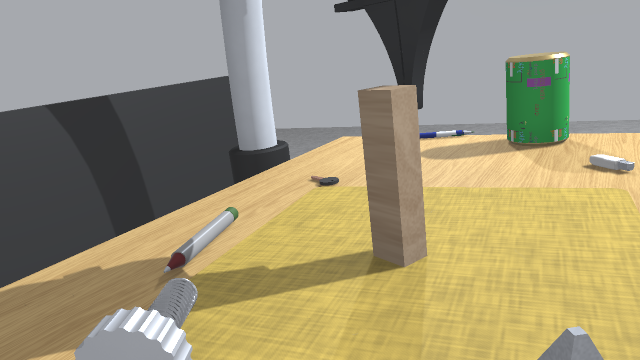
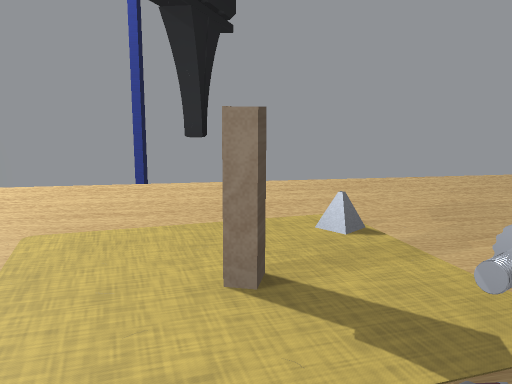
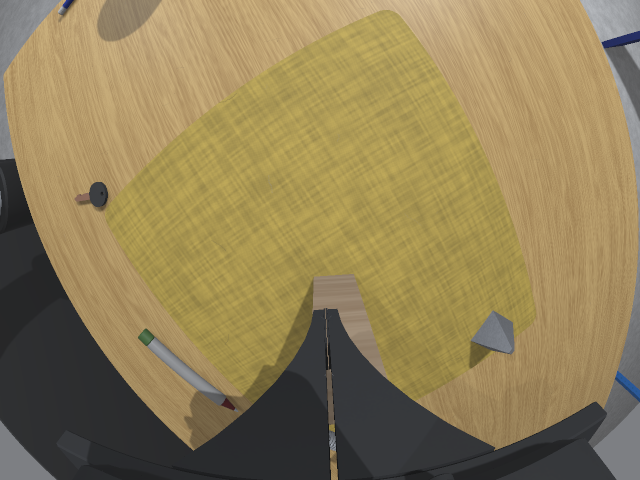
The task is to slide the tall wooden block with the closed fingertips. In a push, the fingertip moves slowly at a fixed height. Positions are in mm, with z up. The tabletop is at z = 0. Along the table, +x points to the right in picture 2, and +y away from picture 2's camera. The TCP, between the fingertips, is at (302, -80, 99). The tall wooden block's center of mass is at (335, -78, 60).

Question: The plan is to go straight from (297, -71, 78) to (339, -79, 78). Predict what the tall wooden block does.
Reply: It starts to tip over.
